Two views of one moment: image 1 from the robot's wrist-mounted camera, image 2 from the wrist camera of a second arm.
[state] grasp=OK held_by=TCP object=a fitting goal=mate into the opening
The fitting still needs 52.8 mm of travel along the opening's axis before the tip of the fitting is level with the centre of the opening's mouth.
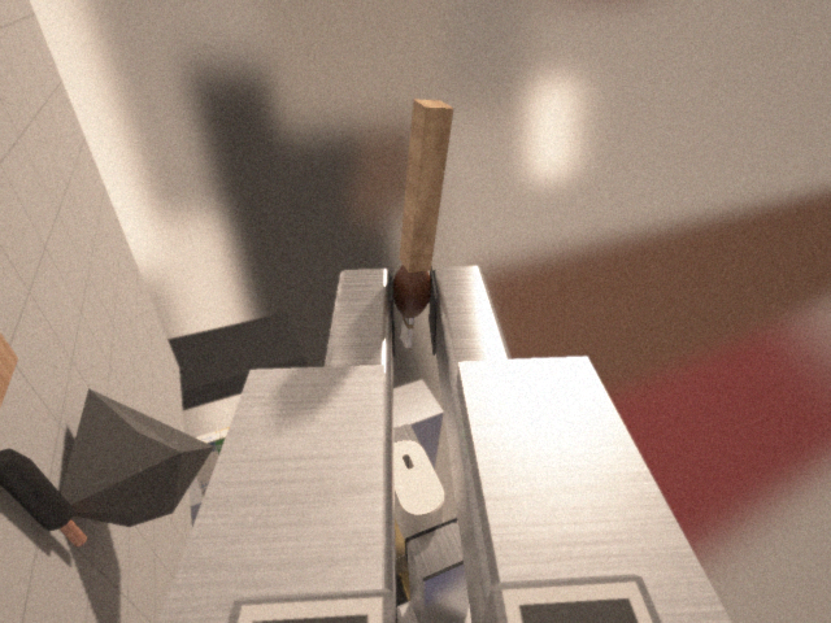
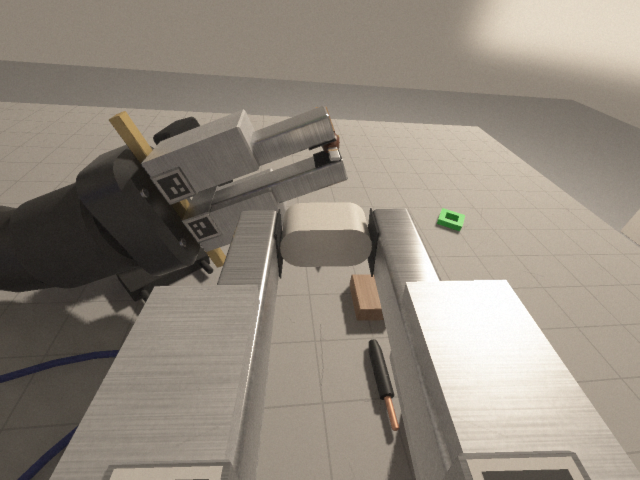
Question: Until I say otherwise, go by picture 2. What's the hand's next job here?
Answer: Tilt the fitting's back end 4 degrees right and 7 degrees away from the camera, pivoting on its tip. Move the fitting 2 mm left and 2 mm away from the camera. Then guide it straight in.

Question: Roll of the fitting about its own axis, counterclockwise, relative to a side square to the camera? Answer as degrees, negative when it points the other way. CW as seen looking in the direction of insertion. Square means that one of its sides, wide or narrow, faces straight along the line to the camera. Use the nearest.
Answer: 15

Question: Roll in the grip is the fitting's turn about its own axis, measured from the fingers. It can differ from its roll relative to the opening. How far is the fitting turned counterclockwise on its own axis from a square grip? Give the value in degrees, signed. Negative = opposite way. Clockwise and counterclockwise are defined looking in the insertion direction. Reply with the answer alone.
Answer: 17
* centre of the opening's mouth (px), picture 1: (407, 461)
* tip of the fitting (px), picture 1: (405, 342)
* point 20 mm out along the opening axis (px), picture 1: (405, 424)
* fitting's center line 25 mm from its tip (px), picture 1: (414, 270)
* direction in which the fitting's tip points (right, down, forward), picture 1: [-0.10, 0.80, 0.59]
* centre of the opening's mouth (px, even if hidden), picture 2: (338, 218)
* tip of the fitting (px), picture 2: (335, 159)
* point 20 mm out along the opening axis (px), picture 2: (335, 193)
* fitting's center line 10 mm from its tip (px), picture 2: (332, 149)
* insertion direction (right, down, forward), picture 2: [0.02, 0.60, -0.80]
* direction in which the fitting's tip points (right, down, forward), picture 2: [0.11, 0.67, -0.73]
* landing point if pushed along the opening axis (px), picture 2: (343, 213)
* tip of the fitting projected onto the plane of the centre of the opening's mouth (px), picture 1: (411, 455)

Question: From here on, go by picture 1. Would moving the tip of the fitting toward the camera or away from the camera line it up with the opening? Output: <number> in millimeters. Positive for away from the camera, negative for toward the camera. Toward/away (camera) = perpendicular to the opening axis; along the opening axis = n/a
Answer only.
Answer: -2

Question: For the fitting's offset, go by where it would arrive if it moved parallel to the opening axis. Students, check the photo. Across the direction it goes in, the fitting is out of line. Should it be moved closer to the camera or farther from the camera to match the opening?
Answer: Closer
